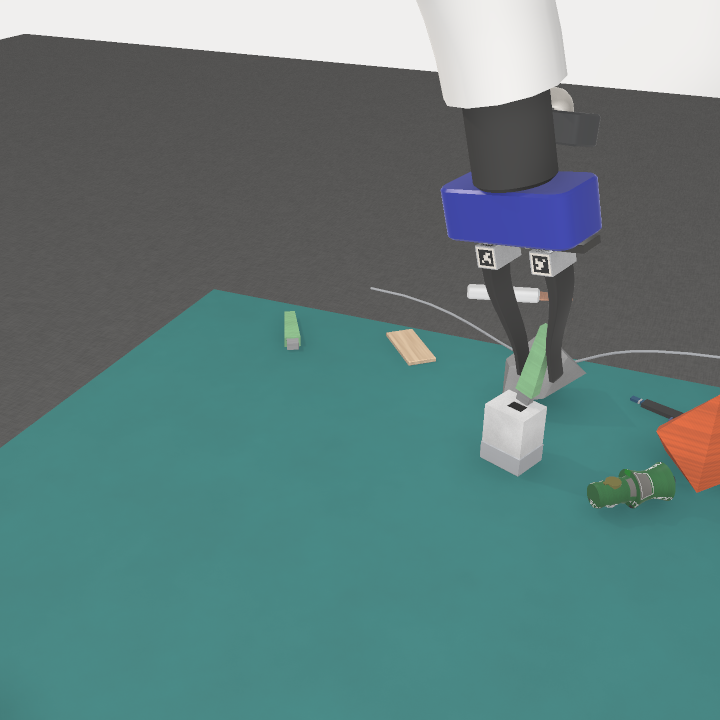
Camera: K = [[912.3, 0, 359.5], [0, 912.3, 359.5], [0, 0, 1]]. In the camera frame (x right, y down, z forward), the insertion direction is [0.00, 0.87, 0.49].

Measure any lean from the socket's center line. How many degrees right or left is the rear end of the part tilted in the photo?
10° right.

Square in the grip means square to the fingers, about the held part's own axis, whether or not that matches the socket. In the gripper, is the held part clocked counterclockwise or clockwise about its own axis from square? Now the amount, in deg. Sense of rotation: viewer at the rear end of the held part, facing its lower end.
Unclear from this view: probably between 13° clockwise and 18° counterclockwise. I'd look again from closer, or from another side.

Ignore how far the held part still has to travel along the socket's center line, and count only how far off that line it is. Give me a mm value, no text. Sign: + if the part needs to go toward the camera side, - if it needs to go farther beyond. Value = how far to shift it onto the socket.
7.7

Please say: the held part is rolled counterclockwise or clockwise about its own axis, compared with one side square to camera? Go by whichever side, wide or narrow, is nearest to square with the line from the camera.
clockwise

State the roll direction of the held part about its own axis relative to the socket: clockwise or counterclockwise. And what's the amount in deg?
Hard to tell from this view: somewhere between 23° clockwise and 8° counterclockwise. A closer look or another angle would help.

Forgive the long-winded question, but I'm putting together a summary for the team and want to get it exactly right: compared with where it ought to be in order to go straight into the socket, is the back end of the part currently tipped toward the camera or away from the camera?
Toward

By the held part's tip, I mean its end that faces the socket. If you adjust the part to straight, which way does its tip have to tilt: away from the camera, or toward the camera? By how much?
Toward the camera, 7 degrees
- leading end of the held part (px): (524, 400)
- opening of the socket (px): (517, 406)
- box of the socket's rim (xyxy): [507, 401, 527, 411]
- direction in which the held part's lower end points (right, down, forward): [-0.14, 0.78, 0.61]
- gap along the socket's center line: 1.2 mm
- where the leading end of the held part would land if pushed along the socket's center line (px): (524, 402)
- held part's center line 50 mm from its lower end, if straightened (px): (530, 342)
